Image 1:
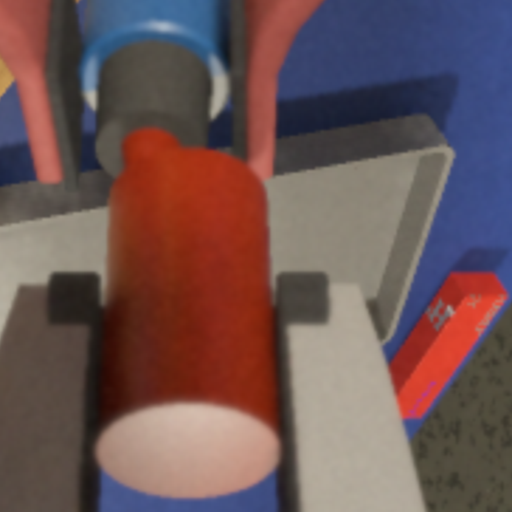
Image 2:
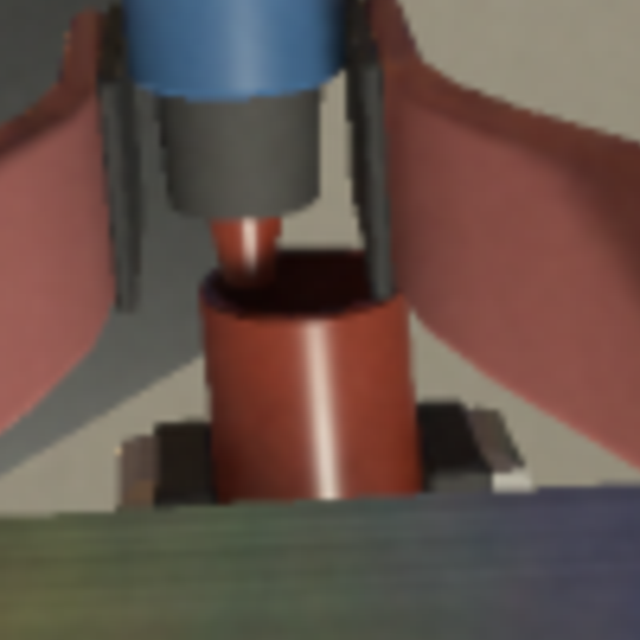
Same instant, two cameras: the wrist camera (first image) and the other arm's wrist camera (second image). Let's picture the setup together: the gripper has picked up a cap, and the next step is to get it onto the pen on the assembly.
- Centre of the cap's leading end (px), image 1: (188, 201)
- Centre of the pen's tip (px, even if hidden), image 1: (148, 197)
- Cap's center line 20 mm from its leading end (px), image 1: (188, 357)
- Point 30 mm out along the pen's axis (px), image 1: (132, 440)
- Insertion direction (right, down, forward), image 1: [0.03, -0.81, 0.58]
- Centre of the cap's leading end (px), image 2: (301, 279)
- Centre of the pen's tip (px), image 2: (248, 278)
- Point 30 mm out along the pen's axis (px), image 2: (267, 624)
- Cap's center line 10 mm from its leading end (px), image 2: (310, 396)
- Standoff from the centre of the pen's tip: 0.4 mm
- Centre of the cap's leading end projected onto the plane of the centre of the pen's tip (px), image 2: (301, 275)
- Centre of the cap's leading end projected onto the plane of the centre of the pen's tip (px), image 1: (188, 199)

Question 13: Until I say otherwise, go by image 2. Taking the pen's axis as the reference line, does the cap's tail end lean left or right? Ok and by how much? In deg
2° right

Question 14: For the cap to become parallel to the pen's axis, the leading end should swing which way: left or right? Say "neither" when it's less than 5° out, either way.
neither

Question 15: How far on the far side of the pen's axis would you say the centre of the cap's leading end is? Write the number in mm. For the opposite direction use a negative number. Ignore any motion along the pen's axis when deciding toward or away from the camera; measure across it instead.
0.3
